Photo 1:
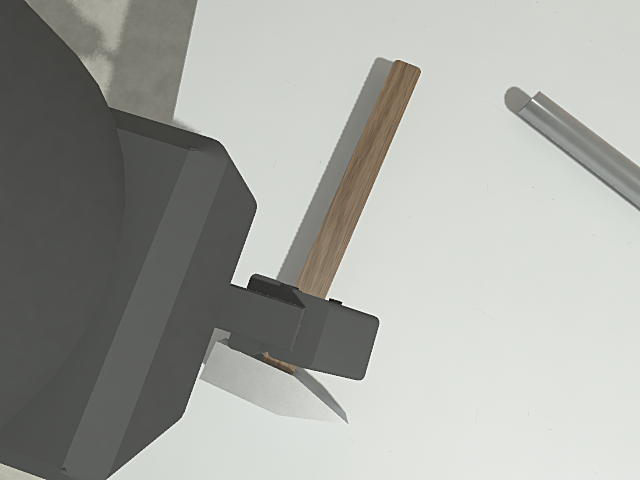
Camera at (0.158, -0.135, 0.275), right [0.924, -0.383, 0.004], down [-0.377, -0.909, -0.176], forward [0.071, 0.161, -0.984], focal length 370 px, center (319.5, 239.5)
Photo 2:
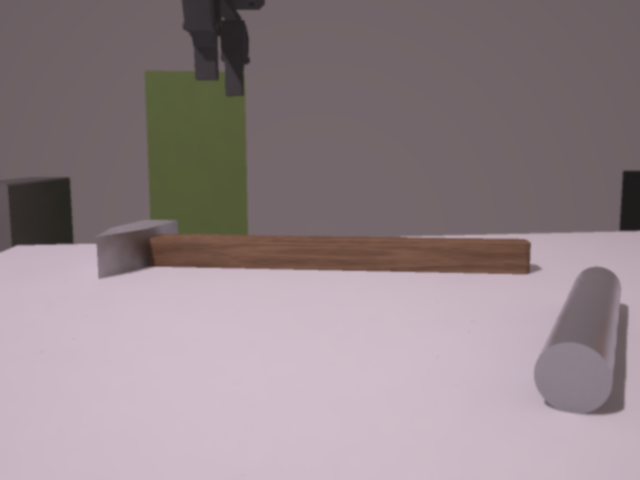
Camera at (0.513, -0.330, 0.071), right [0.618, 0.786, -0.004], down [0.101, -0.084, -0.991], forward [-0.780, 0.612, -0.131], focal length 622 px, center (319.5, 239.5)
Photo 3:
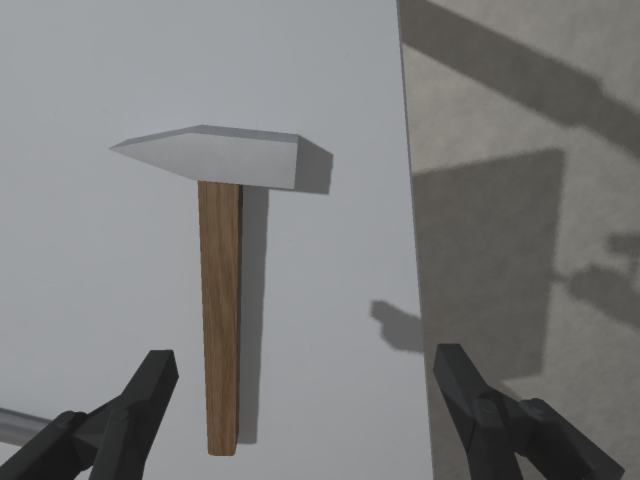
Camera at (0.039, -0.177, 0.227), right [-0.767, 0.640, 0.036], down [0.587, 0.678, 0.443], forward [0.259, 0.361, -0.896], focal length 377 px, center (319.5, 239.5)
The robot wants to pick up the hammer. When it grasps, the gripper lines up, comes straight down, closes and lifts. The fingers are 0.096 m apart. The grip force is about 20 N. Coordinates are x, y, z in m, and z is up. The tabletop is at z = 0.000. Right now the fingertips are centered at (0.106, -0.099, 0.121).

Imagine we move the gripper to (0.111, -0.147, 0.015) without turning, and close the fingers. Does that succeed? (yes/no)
yes

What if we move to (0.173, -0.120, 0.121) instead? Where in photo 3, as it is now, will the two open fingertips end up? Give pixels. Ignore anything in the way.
(20, 419) and (265, 413)

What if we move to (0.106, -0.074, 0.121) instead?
(227, 399) and (468, 393)

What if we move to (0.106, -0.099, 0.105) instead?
(188, 336) and (423, 331)

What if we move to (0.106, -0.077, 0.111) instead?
(225, 377) and (456, 371)

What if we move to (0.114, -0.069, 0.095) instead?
(231, 369) and (436, 364)

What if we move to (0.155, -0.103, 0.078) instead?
(131, 346) and (323, 342)

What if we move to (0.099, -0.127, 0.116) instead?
(130, 299) and (403, 294)

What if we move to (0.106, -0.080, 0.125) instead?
(211, 400) and (464, 393)
